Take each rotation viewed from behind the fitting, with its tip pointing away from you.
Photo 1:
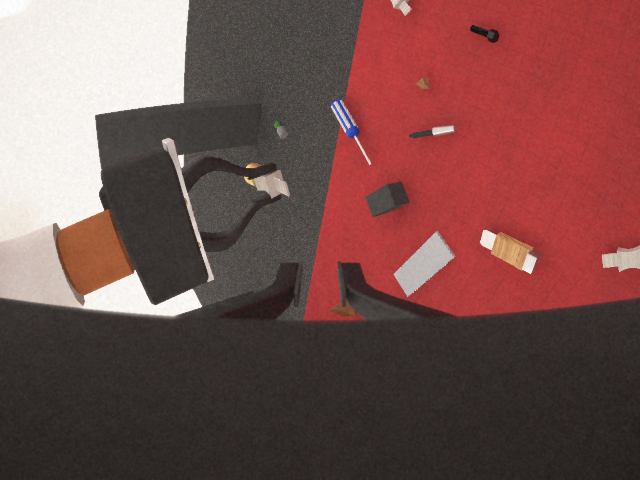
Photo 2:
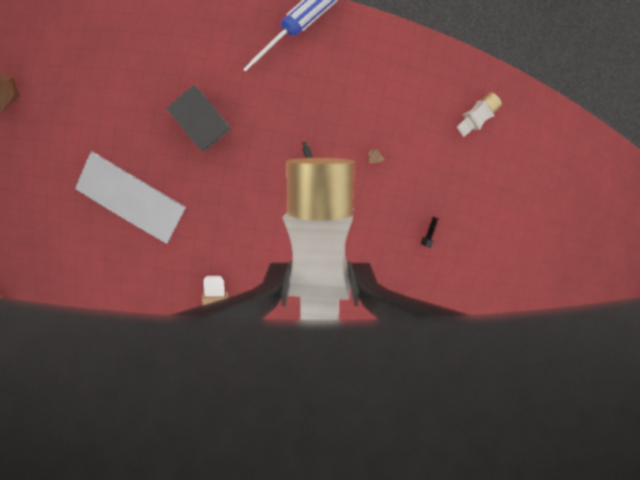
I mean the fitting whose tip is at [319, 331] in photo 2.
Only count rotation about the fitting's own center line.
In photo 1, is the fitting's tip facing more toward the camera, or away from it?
toward
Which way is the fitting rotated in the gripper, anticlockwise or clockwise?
clockwise
